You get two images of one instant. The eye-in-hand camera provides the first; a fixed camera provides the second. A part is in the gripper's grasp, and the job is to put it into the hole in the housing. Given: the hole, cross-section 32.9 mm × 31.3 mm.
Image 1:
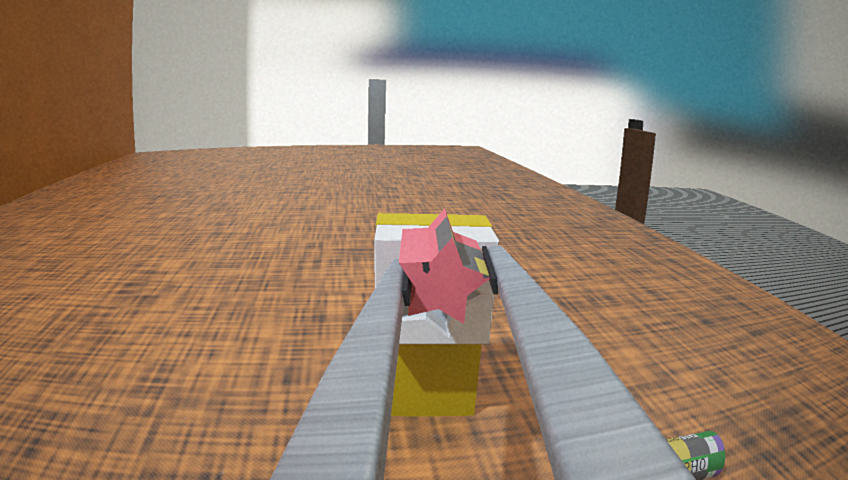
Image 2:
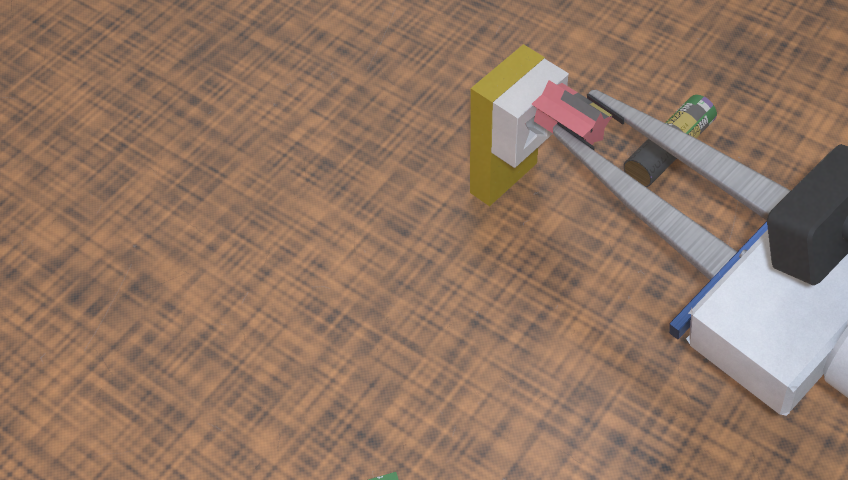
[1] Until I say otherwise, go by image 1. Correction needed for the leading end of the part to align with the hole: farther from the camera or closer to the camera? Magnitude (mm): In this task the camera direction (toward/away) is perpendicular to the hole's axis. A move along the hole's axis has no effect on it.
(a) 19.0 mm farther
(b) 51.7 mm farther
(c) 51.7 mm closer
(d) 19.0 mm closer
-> a
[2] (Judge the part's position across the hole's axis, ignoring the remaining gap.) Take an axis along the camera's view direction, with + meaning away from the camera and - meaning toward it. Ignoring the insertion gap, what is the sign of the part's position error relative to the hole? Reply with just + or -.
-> -
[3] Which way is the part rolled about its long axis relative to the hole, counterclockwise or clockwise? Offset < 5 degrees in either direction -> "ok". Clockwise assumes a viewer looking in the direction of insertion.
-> Counterclockwise
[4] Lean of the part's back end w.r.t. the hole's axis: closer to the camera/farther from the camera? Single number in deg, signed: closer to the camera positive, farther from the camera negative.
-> 2
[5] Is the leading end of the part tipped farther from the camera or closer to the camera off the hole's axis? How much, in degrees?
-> 2 degrees farther
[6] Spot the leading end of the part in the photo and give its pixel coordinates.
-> (437, 246)
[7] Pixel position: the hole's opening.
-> (435, 294)
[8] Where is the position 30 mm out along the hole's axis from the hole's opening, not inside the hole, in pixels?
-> (441, 335)
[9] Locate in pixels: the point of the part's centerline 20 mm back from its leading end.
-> (440, 265)
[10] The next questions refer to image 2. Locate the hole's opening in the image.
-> (541, 121)
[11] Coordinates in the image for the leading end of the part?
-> (545, 99)
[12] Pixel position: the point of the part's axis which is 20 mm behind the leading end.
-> (573, 117)
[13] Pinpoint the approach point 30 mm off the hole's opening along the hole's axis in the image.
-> (583, 148)
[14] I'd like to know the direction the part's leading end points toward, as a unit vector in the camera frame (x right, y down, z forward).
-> [-0.72, -0.53, 0.45]
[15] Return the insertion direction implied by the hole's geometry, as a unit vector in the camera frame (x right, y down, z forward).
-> [-0.74, -0.54, 0.42]
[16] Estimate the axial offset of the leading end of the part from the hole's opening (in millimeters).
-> 1.7
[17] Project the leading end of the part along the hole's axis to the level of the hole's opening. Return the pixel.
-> (543, 97)
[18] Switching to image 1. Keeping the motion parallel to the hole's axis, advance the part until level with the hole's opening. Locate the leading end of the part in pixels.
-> (437, 244)
